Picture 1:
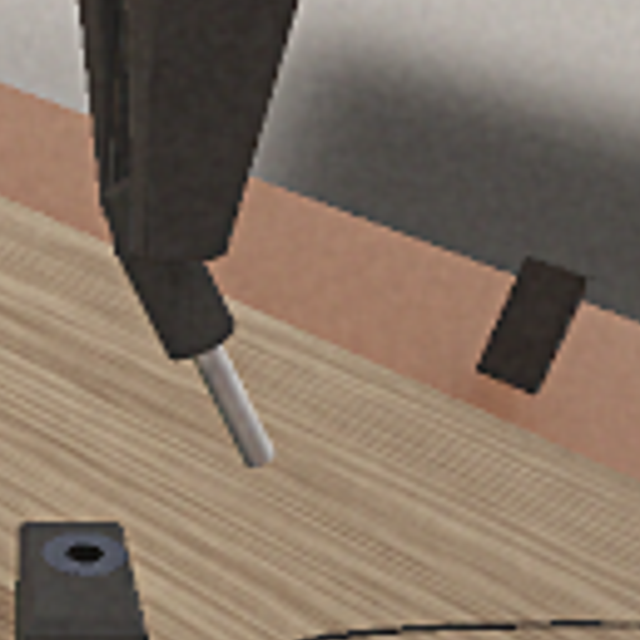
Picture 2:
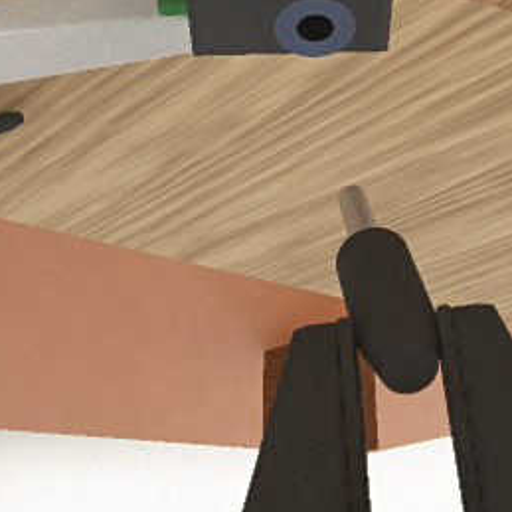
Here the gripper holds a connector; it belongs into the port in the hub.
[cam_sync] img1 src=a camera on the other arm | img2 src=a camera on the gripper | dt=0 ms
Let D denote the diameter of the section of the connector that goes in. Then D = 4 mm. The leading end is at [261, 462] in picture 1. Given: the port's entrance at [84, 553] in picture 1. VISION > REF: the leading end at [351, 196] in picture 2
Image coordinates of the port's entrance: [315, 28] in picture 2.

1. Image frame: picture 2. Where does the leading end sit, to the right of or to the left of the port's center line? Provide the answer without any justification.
right
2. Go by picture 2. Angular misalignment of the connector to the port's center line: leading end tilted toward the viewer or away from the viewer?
away
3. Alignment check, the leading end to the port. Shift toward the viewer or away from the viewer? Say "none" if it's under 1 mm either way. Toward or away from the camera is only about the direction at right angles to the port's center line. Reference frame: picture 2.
toward
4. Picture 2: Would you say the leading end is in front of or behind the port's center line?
behind
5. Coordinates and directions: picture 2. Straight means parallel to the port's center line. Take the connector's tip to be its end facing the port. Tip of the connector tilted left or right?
Left
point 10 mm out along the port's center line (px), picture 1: [87, 482]
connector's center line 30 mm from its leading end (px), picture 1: [159, 255]
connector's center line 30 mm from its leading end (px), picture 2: [391, 315]
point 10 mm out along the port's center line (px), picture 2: [319, 85]
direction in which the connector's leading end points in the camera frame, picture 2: [-0.20, -0.32, 0.93]
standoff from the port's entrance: 0.011 m
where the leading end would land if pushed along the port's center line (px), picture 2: [345, 138]
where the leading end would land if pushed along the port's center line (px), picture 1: [253, 535]
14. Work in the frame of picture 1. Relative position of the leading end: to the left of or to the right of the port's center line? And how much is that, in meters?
right, 0.021 m
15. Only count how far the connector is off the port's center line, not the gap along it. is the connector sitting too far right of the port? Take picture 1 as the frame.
yes
